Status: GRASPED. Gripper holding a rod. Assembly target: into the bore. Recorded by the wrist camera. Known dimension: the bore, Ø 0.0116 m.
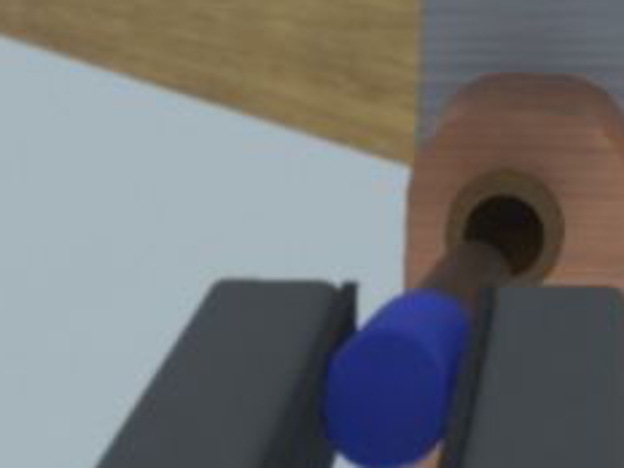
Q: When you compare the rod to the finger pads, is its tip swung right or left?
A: right
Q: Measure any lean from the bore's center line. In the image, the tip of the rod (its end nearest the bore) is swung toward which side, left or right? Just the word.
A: right
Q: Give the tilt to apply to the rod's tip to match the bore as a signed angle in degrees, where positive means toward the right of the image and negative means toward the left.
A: -4°
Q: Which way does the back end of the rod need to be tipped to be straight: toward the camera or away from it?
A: The back end needs to be tipped away from the camera.
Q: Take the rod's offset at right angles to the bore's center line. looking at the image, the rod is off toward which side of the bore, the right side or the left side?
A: the left side
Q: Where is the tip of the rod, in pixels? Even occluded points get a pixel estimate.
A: [471, 284]
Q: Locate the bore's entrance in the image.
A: [503, 236]
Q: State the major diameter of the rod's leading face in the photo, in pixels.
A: 86
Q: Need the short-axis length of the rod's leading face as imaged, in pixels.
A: 79
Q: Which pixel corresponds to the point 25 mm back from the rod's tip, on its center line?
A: [440, 325]
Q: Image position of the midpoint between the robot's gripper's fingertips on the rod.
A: [417, 343]
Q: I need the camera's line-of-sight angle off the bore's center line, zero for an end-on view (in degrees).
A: 18
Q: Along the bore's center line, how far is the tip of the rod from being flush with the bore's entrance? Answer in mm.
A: 19 mm
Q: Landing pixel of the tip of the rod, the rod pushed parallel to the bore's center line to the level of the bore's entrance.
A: [487, 235]
